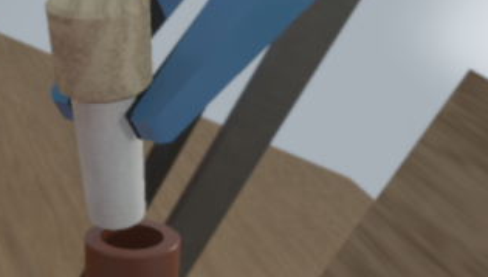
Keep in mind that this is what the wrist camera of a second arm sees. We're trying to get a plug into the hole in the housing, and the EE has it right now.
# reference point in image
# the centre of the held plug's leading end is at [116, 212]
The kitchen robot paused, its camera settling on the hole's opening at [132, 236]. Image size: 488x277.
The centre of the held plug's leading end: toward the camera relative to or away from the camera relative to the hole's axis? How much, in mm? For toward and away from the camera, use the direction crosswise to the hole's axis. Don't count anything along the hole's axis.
away, 6.0 mm
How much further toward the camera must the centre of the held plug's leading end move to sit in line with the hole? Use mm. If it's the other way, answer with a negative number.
6.0
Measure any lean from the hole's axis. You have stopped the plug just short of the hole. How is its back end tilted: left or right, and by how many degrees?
Left, 5°
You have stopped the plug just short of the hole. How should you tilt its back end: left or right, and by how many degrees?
Right, 5°
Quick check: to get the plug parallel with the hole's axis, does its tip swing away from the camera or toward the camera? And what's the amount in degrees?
toward, 13°
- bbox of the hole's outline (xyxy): [100, 223, 163, 249]
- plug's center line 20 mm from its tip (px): [108, 129]
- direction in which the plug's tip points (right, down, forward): [0.07, 0.79, 0.61]
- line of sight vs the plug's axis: 56°
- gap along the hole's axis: 2.8 mm
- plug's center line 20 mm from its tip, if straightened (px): [117, 121]
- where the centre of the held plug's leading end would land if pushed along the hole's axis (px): [116, 224]
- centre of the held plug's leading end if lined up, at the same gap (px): [132, 223]
